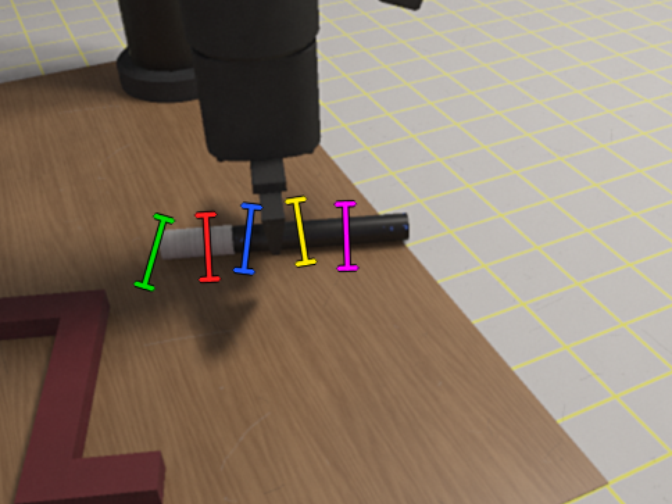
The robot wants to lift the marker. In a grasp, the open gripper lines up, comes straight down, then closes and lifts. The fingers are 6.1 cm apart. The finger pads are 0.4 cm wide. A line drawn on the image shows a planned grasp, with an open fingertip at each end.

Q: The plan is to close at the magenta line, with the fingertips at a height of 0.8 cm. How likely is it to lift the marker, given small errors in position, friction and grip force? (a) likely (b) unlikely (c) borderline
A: a
